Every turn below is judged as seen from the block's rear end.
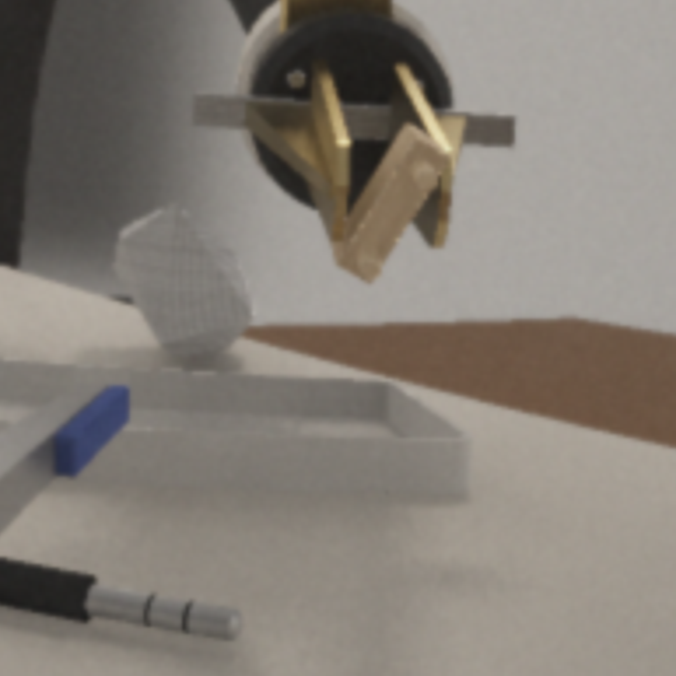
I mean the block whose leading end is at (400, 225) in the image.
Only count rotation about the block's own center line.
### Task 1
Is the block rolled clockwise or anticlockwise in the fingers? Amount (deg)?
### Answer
anticlockwise, 27 degrees
